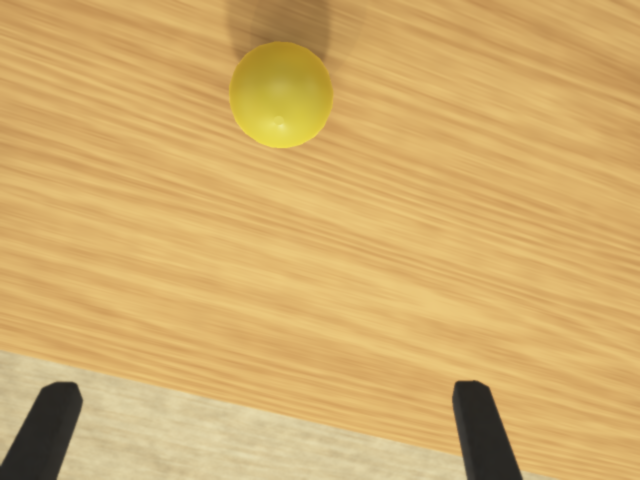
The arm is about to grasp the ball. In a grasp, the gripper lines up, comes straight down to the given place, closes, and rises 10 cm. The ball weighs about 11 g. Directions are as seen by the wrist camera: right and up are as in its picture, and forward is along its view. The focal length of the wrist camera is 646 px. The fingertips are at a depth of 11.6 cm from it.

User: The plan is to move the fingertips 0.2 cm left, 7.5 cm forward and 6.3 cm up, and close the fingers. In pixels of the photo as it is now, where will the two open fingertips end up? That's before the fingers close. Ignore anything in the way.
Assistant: [166, 120] and [392, 119]

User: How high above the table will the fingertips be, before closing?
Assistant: 3.1 cm

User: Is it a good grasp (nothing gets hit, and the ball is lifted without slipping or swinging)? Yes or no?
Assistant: No

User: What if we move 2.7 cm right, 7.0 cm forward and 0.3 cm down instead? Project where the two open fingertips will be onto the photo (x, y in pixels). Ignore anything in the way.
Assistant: [265, 344] and [498, 343]

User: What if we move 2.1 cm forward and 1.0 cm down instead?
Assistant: [116, 418] and [432, 417]

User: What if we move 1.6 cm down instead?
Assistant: [80, 479] and [453, 478]

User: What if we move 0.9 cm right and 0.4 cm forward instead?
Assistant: [137, 386] and [496, 385]

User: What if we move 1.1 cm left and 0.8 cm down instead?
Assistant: [17, 437] and [388, 435]

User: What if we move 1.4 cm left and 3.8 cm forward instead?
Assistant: [80, 354] and [360, 353]
